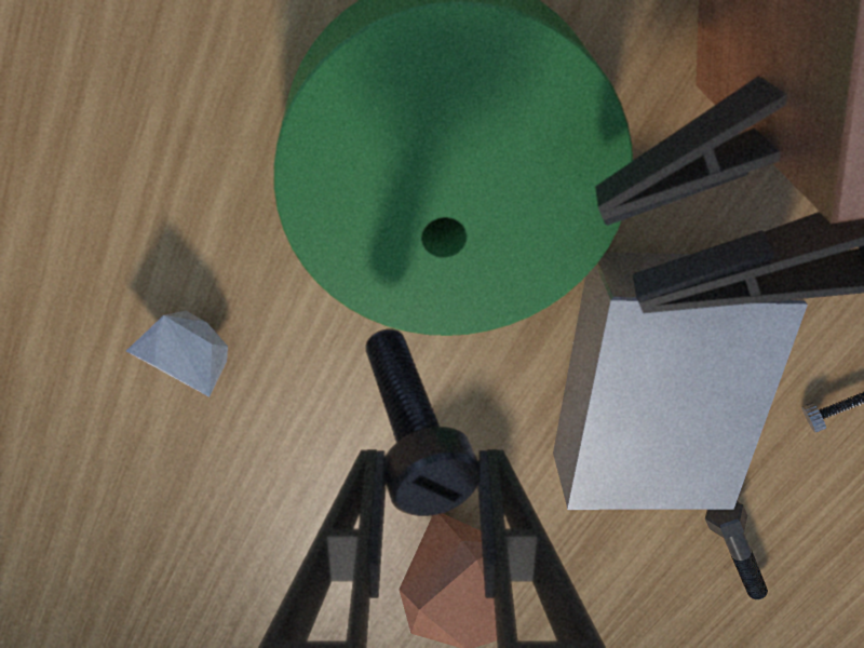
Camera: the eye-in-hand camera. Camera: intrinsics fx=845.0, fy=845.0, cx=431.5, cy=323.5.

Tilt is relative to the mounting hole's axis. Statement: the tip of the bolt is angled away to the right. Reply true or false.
false
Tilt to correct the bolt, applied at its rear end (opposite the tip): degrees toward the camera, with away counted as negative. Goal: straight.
8°
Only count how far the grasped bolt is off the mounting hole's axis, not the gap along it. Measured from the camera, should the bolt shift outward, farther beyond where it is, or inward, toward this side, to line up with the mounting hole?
Inward
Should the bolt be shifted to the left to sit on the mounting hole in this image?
No
